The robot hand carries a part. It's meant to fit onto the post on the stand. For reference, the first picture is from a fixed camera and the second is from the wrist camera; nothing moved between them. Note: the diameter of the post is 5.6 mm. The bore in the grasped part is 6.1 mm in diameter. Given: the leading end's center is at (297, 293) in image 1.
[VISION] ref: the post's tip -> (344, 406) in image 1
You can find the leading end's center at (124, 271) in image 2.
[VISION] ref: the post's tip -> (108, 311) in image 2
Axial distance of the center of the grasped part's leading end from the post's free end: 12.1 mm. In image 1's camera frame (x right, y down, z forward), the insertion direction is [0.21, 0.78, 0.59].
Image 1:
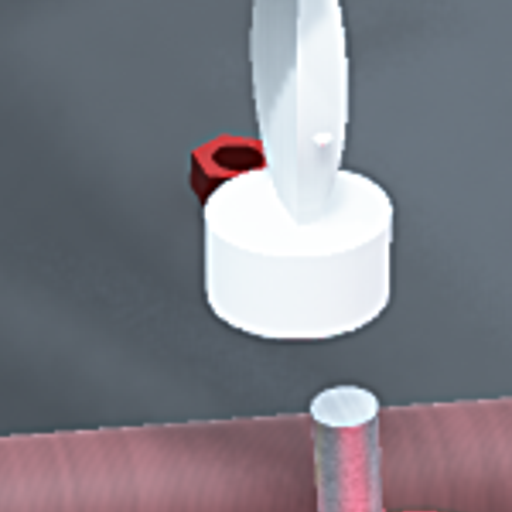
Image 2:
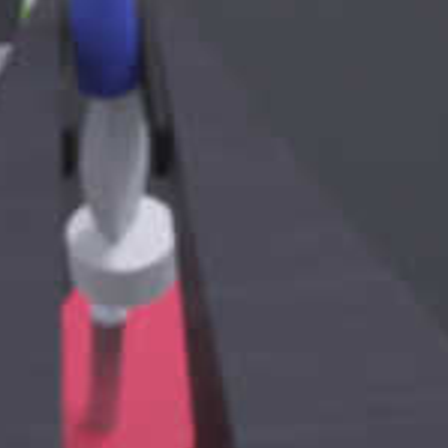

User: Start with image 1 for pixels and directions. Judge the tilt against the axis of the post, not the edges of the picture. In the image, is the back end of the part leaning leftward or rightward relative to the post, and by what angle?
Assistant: Rightward, 4°
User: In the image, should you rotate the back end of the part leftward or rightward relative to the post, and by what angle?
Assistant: Leftward, 4°
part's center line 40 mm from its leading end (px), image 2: (105, 47)
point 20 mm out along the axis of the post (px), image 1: (332, 221)
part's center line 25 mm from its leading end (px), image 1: (298, 35)
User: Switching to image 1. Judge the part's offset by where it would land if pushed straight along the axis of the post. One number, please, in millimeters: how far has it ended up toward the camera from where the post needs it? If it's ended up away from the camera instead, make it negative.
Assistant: -1 mm
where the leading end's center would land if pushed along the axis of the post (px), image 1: (305, 403)
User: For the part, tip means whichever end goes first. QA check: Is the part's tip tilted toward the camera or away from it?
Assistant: The tip is tilted 4° toward the camera.
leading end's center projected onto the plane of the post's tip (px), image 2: (121, 324)
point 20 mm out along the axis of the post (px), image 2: (113, 218)
